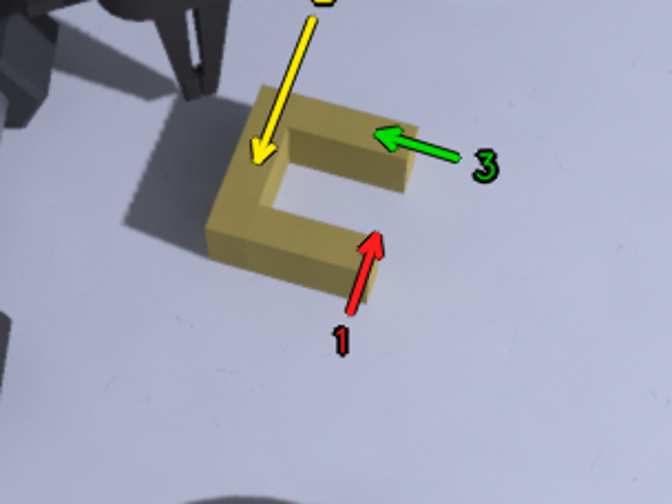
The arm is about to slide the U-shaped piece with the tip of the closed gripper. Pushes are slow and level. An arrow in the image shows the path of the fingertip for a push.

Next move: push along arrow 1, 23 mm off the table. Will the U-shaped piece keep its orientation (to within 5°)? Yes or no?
No
